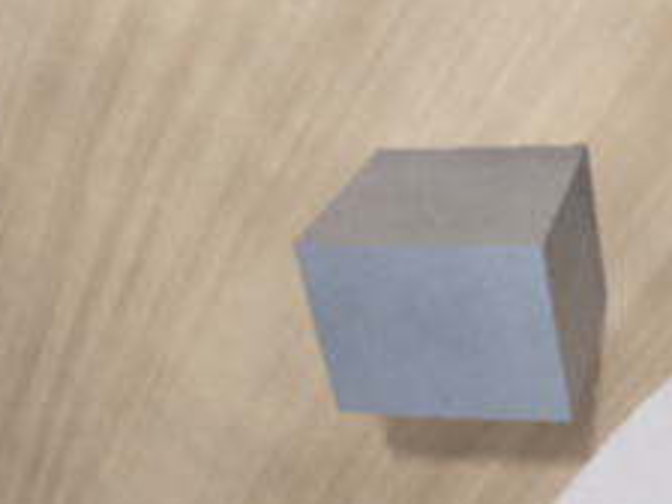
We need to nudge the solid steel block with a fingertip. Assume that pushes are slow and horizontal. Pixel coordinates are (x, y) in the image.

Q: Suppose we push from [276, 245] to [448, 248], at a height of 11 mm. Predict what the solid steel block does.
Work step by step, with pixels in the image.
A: In the image, it goes mostly right.
The center of mass is at [464, 276]. Projected to the push's height, it's at [479, 248].
The push's line passes through the center of mass.
Pushing right, through the center of mass, slides it with almost no turn.
Answer: It slides along with almost no turn.
